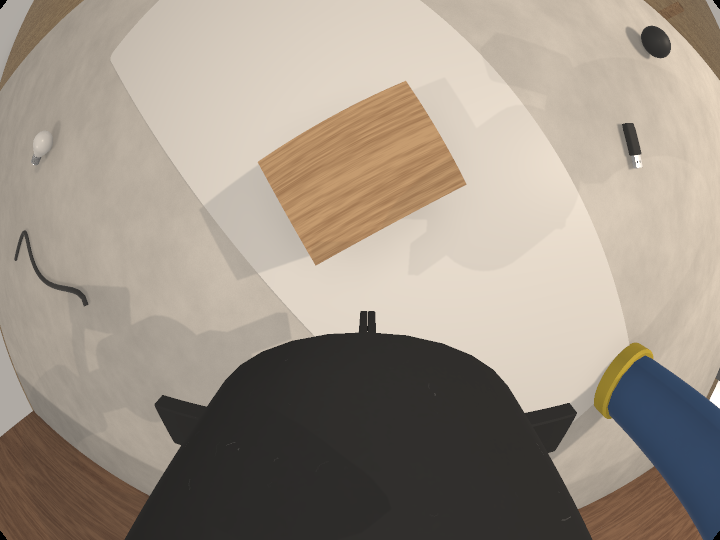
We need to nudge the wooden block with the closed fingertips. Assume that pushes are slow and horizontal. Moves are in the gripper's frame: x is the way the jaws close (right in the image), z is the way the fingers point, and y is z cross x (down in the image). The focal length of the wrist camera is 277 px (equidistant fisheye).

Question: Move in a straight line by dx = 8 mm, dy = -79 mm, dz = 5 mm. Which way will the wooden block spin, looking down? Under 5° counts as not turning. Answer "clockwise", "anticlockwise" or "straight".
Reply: anticlockwise

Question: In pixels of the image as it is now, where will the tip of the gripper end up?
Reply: [387, 161]

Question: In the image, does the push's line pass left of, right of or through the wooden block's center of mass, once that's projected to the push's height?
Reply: Right of it

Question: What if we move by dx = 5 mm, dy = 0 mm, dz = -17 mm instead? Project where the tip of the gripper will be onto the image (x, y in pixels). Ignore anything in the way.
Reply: [379, 346]

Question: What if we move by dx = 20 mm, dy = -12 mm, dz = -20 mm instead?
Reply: [416, 326]
